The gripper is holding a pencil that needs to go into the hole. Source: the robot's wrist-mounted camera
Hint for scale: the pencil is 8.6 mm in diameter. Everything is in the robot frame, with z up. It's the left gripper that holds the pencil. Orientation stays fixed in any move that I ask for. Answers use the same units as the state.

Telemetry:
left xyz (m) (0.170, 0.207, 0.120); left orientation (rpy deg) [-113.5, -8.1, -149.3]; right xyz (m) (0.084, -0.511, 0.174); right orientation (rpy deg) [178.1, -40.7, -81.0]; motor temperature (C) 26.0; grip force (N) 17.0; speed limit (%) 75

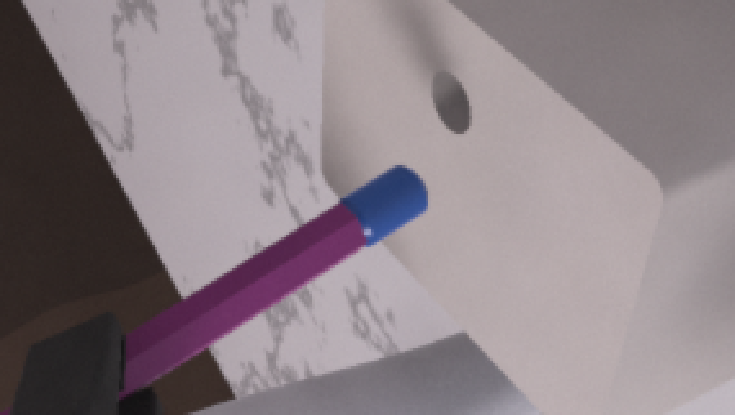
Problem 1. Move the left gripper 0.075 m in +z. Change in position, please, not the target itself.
(0.000, 0.000, 0.075)
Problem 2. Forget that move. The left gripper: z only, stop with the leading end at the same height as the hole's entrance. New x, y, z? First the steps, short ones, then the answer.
Now at (0.170, 0.207, 0.120)
Move by (0.000, 0.000, -0.012)
x: 0.170 + 0.000 = 0.170
y: 0.207 + 0.000 = 0.207
z: 0.120 - 0.012 = 0.108
Answer: (0.170, 0.207, 0.108)
